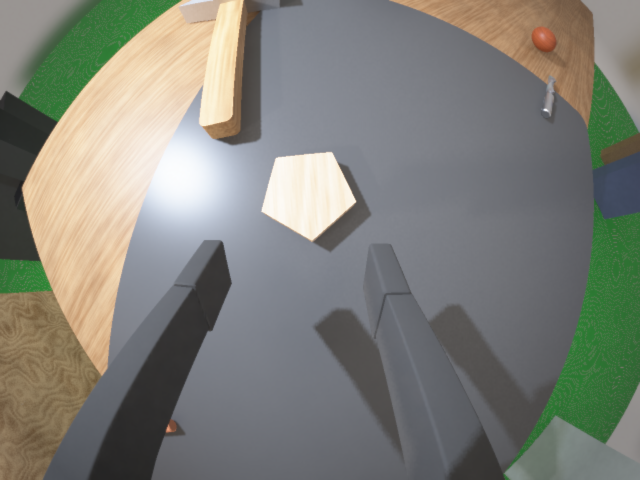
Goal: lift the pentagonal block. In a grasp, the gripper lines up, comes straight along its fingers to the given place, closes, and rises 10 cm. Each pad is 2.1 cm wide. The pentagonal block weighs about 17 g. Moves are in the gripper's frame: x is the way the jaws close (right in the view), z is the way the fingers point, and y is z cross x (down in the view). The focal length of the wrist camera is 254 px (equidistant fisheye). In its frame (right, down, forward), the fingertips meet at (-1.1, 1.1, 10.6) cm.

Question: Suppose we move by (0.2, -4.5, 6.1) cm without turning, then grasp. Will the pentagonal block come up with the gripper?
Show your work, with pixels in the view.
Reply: Open fingertips: (256, 138) and (360, 138)
Their height above the table: 3.4 cm
Way in: clear.
Between the pads: nothing. They close 2.7 cm to the side of it.
Answer: No.

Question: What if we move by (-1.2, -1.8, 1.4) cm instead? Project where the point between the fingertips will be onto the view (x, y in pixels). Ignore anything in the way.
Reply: (269, 211)

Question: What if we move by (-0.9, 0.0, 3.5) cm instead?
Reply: (285, 227)

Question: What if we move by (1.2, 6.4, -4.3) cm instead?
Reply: (320, 421)

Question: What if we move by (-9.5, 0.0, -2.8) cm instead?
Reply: (91, 289)
